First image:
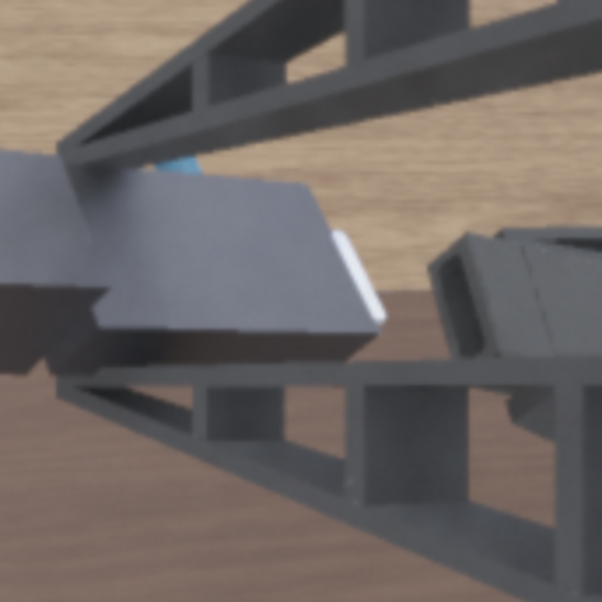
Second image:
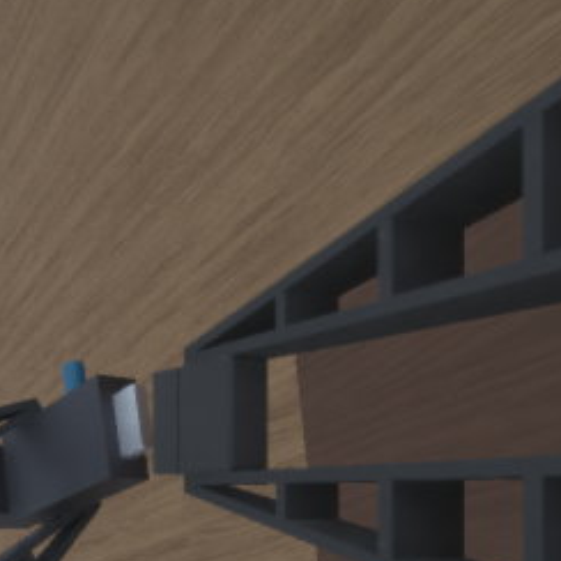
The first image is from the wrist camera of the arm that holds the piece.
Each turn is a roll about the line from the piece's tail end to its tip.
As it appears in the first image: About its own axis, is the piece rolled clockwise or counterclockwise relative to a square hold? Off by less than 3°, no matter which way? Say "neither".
counterclockwise

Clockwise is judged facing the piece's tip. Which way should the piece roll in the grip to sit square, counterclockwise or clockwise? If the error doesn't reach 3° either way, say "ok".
counterclockwise

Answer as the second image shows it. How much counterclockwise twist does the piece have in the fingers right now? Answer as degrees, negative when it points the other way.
-31

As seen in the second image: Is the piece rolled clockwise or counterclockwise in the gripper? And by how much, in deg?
clockwise, 31°
